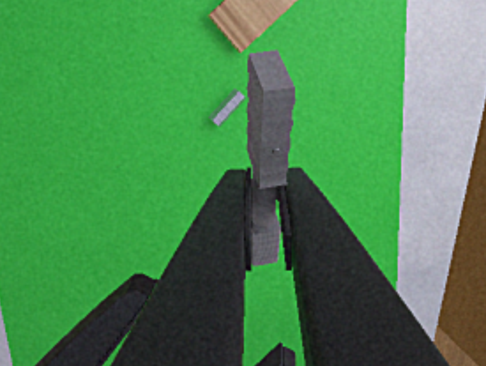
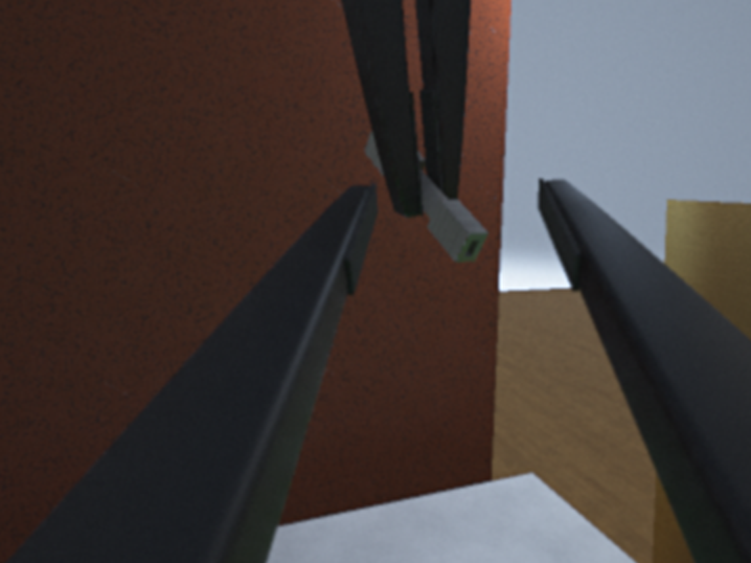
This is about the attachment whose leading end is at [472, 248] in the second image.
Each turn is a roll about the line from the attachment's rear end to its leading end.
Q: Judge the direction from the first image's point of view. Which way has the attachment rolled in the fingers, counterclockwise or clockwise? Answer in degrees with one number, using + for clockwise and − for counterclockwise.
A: -12
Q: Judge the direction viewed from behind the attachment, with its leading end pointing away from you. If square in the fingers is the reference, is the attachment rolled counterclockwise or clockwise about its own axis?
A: Counterclockwise
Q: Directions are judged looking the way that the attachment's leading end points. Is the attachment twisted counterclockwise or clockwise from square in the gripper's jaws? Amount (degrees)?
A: 12° counterclockwise
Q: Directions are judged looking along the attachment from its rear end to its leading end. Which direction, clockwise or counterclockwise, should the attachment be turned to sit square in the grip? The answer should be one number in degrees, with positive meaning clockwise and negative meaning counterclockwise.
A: +12
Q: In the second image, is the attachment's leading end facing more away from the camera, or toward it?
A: Toward
